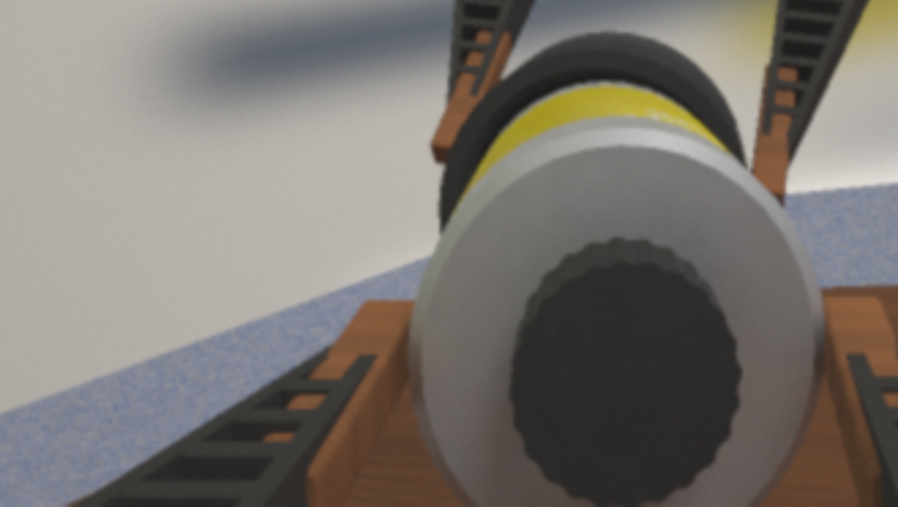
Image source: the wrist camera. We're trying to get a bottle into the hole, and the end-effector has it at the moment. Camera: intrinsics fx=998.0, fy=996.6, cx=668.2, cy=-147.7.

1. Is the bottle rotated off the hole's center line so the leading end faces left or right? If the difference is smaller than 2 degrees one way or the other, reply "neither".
left

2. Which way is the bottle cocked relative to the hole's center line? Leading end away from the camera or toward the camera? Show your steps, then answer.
Leading end at (603, 215)
50 mm back along its center line: (612, 282)
If it were straight, that would be at (574, 304)
The difference has a component of 33.4 px toward the camera
At about 6.47 px/mm, that's 33.4 / 6.47 = 5.2 mm
Its rear end leans asin(5.2 / 50) = 6° that way, so its leading end points away from the camera
Answer: away

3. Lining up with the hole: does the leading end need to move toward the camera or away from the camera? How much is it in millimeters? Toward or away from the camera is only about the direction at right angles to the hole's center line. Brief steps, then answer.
Leading end at (603, 215), hole at (595, 207)
Gap along the axis ≈ 12.7 mm
Pushed straight in, it lands at (608, 199)
Its miss has a component of 12.7 px toward the camera
Scale that way ≈ 4.62 px/mm
Offset = 12.7 / 4.62 = 2.7 mm
Answer: 2.7 mm away
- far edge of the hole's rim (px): (552, 333)
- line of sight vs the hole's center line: 16 degrees
